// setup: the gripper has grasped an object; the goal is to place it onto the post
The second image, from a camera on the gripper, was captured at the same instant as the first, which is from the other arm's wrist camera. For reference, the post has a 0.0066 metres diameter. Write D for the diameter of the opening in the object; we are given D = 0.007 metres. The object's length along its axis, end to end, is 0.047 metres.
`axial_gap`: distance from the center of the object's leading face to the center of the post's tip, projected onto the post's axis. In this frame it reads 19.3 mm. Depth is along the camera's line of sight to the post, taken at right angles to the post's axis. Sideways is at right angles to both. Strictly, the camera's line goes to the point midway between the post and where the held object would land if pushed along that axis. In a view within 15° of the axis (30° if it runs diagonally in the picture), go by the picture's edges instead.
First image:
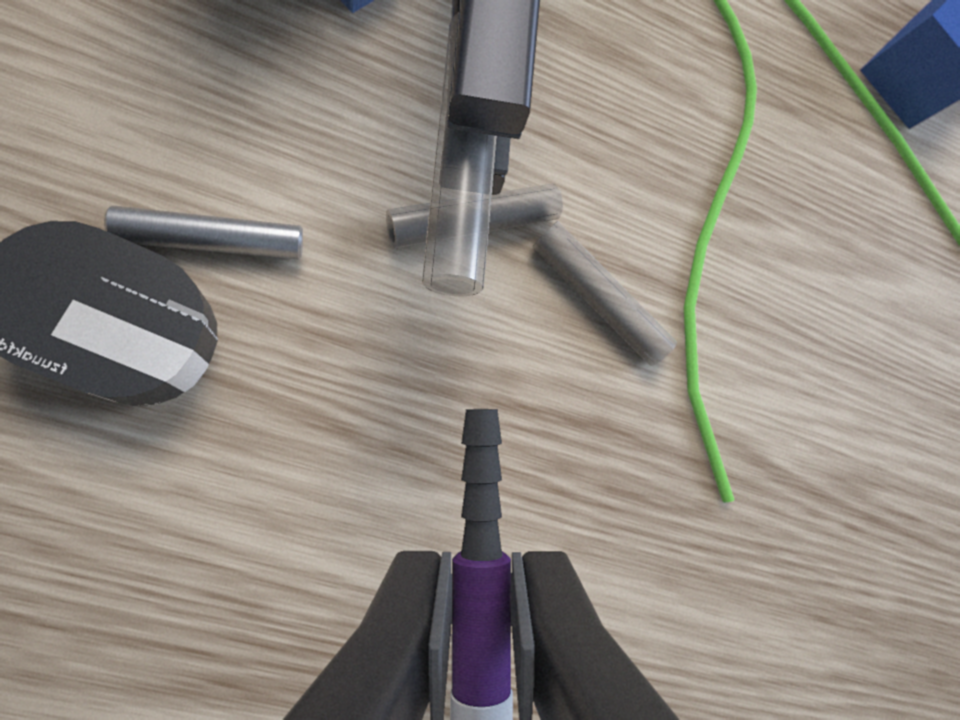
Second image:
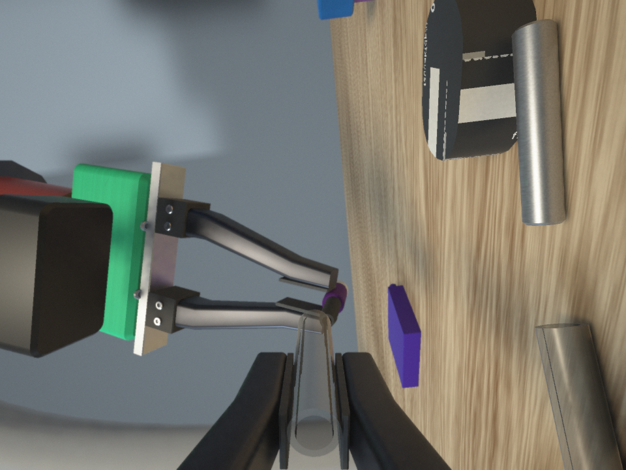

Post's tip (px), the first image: (481, 409)
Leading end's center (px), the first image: (452, 287)
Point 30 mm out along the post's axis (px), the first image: (481, 224)
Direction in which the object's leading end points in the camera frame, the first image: [-0.08, 0.98, -0.20]
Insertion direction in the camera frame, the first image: [0.00, 1.00, -0.04]
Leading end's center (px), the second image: (314, 324)
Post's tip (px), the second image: (326, 321)
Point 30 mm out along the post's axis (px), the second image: (314, 354)
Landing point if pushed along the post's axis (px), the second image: (322, 307)
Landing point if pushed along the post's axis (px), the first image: (452, 409)
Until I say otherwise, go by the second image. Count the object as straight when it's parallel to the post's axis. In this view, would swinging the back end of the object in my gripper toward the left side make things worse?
No
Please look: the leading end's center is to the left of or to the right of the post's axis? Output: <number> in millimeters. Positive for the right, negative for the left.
-3.3
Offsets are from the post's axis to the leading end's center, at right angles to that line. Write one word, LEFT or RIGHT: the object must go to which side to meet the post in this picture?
RIGHT
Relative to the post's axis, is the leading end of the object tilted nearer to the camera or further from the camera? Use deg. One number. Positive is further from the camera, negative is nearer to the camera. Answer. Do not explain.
-2.4
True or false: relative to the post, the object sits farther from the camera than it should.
False
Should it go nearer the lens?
No
